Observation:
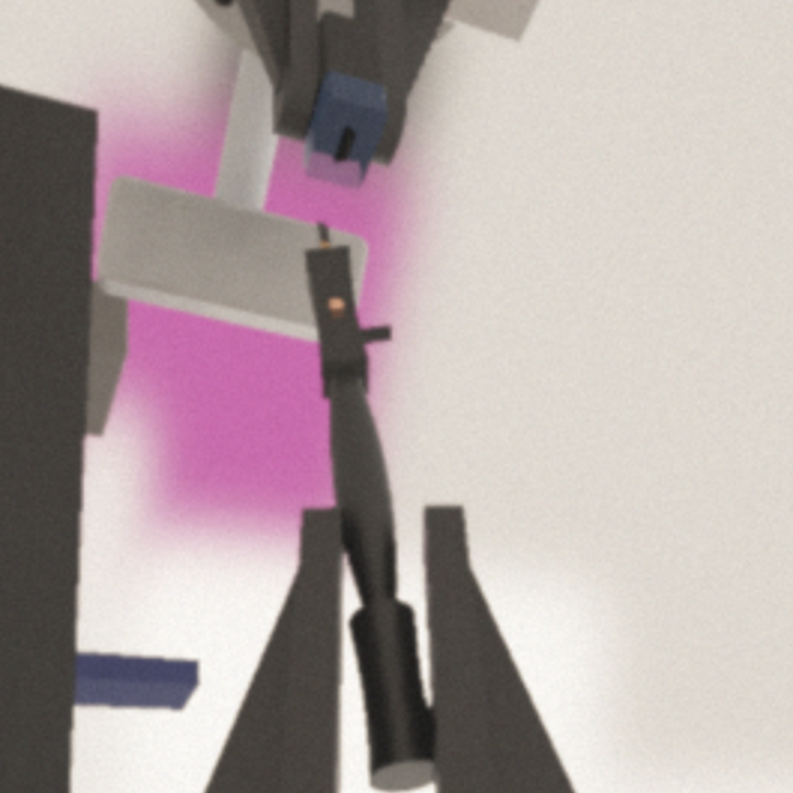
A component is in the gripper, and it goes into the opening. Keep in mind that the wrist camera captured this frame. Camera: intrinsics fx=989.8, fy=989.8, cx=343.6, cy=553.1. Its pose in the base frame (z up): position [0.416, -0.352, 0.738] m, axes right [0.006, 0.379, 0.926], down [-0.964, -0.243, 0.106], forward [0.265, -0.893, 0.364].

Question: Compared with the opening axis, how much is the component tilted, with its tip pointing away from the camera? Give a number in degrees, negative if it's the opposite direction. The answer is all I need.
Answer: -7
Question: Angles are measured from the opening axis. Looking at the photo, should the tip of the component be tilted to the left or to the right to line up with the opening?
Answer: To the right.
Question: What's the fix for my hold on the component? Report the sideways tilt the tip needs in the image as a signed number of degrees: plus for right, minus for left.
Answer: 4°
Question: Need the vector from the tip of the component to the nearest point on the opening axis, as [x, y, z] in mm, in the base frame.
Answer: [0.6, 2.5, 3.2]
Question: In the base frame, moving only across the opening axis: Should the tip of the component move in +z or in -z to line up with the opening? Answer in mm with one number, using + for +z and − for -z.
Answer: +3.2
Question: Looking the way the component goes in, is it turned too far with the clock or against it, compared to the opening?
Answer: Against it
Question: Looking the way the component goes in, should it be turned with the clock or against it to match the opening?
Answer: With it
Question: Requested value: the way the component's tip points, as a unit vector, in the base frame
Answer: [0.97, -0.26, -0.03]
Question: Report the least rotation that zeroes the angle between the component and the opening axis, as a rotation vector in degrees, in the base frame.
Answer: [-2, -6, -4]
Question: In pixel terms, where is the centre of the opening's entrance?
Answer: [345, 145]
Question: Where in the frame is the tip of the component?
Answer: [323, 235]
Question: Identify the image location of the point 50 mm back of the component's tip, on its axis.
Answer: [373, 563]
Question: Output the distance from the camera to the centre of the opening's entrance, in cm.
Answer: 15.4 cm
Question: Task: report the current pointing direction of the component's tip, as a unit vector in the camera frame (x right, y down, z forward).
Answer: [-0.12, -0.87, 0.47]
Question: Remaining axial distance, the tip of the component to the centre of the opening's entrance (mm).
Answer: 18.5 mm
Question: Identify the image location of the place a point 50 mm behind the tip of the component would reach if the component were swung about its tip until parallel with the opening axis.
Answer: [340, 538]
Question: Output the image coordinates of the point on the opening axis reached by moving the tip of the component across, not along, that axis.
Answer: [352, 227]
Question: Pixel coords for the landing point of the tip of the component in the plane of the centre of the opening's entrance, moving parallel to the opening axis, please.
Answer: [318, 154]
